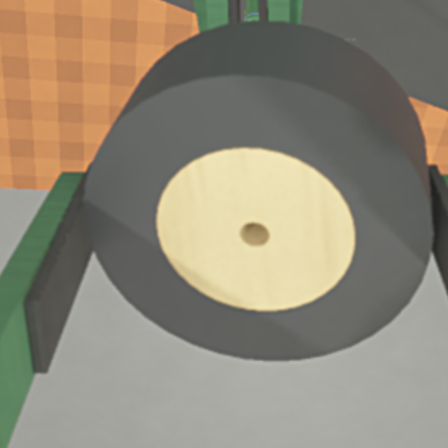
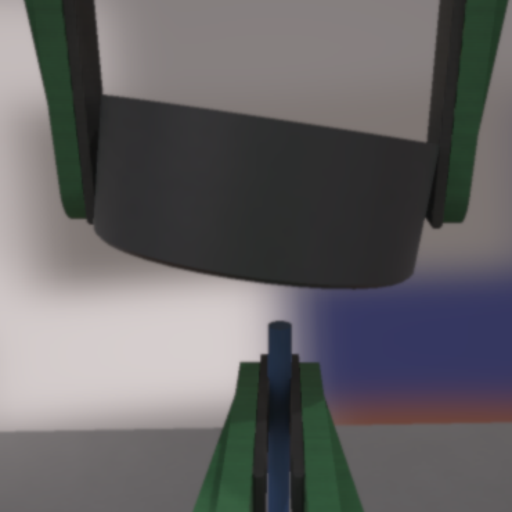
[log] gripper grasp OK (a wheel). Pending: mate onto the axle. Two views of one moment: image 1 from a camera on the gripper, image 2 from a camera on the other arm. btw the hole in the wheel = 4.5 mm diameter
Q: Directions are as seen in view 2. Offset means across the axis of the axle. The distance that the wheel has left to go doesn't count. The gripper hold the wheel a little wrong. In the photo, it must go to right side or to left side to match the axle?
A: Right side
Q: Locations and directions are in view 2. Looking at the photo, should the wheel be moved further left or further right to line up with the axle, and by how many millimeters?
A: Further right, 4.0 mm
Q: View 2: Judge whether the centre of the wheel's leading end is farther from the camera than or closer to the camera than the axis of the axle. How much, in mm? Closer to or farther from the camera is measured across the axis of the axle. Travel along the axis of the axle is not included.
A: farther, 0.1 mm
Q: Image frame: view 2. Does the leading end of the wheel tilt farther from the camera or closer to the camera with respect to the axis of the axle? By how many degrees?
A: closer, 6 degrees
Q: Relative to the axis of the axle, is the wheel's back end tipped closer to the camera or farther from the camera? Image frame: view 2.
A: farther
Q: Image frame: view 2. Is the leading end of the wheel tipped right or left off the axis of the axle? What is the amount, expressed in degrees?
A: left, 8 degrees
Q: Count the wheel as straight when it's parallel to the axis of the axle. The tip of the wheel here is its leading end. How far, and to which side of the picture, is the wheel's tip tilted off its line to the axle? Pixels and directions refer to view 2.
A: 8° to the left
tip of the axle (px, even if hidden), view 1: (249, 132)
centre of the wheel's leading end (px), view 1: (272, 162)
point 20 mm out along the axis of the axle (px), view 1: (247, 181)
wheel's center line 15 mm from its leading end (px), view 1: (259, 215)
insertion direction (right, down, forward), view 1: [-0.01, -0.42, 0.91]
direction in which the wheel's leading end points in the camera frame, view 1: [0.12, -0.52, 0.85]
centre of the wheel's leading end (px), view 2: (255, 249)
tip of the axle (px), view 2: (279, 325)
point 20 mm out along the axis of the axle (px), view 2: (280, 206)
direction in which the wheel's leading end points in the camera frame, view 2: [-0.14, 0.94, 0.30]
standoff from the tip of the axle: 13.1 mm
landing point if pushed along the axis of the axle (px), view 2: (256, 324)
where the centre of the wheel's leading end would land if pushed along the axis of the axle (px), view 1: (271, 132)
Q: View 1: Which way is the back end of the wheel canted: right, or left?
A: It's canted left.
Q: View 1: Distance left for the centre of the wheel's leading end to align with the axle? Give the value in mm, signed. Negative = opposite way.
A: 4.0
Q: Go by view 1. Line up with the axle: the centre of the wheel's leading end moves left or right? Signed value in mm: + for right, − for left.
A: -4.0
